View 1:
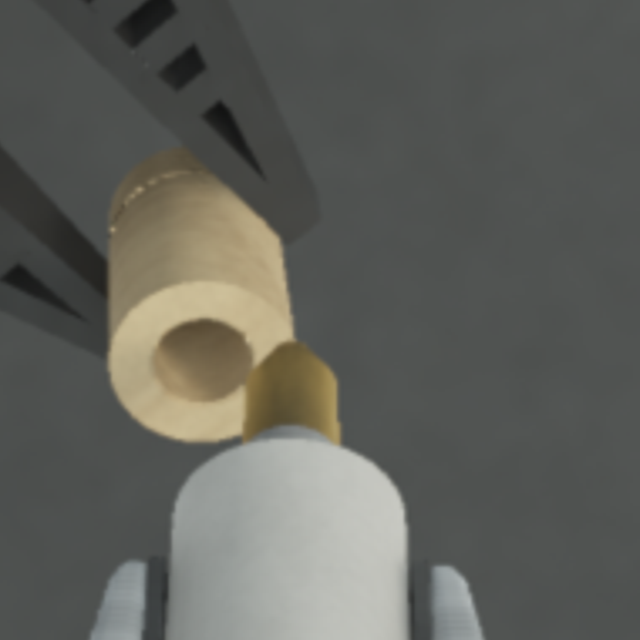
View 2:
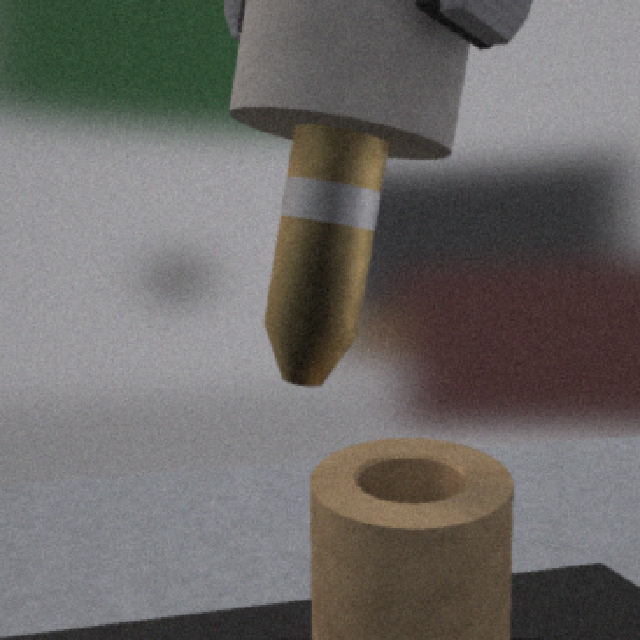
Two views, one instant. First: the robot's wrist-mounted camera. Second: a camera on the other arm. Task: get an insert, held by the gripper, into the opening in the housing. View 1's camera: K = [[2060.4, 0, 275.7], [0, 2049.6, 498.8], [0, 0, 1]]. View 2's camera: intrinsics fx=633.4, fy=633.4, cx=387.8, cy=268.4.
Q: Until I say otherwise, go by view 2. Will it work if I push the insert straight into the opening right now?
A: Not yet. Swing the insert's tail end 10° to the left and 4° toward the viewer, pivoting on its tip. Shift the insert 7.6 mm to the right and 0.9 mm toward the viewer. Then guide it straight in.
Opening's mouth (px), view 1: (203, 363)
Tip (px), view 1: (291, 355)
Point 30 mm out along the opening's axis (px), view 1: (220, 606)
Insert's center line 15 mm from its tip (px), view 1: (289, 500)
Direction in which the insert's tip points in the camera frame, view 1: [0.01, -0.70, 0.72]
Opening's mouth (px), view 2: (411, 476)
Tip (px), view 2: (302, 380)
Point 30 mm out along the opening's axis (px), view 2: (413, 33)
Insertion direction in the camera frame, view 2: [0.00, 0.99, 0.12]
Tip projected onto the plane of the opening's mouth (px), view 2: (303, 472)
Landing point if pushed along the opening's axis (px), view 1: (284, 309)
